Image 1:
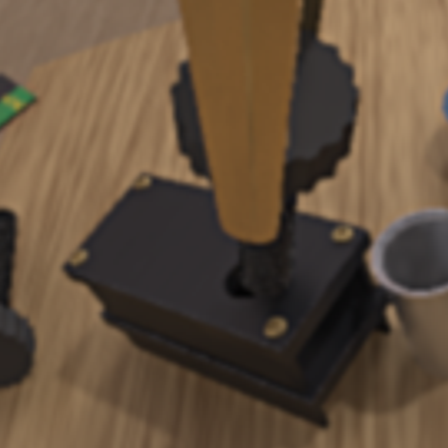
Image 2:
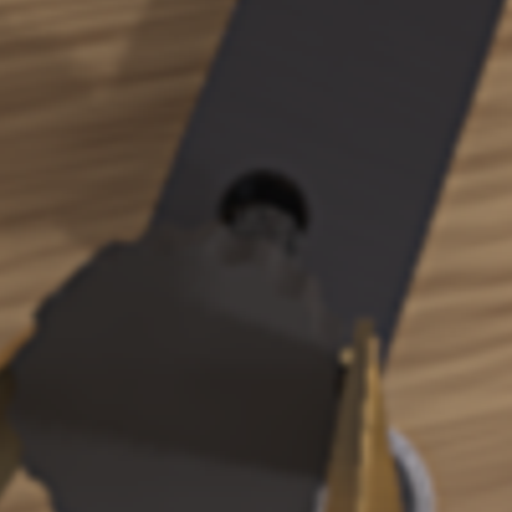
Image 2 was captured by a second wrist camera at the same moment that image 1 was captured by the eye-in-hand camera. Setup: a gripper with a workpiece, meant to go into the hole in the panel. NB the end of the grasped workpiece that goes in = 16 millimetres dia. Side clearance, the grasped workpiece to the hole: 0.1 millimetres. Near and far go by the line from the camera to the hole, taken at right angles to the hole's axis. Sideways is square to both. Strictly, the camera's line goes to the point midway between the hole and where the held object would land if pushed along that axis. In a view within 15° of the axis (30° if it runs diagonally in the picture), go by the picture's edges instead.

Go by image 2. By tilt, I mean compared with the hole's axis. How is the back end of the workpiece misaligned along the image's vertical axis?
Tilted down
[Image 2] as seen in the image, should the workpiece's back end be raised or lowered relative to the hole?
it should be raised.
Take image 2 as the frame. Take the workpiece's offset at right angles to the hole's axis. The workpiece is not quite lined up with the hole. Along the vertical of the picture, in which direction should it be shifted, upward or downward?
Upward
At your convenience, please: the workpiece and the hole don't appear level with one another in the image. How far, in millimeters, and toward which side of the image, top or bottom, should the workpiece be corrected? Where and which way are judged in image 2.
Toward the top, 7.2 mm
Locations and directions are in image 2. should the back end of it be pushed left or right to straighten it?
right
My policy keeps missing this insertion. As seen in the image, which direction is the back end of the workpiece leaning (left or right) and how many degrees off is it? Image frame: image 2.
Left, 10 degrees
